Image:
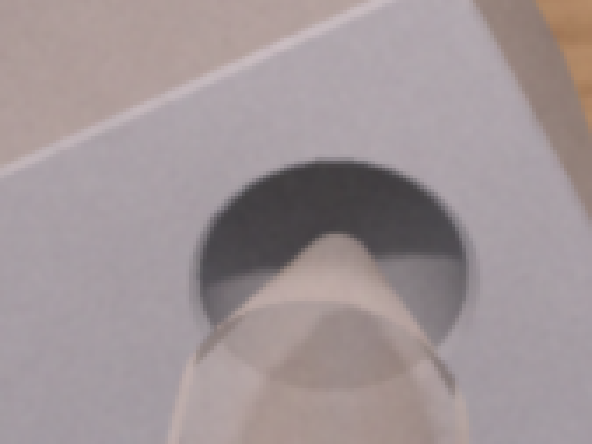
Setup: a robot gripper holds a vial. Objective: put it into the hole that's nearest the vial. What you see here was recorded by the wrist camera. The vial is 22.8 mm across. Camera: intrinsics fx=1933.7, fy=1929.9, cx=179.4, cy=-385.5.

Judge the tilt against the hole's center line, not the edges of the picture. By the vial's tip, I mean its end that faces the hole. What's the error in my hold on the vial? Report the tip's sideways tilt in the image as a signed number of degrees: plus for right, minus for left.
7.3°
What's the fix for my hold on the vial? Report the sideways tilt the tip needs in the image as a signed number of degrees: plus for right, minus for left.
-7.3°
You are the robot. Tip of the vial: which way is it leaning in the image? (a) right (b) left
a
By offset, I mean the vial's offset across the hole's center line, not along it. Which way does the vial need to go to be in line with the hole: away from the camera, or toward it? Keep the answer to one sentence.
It needs to go away from the camera.
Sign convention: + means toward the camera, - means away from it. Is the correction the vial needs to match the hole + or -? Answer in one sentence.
The correction is -.
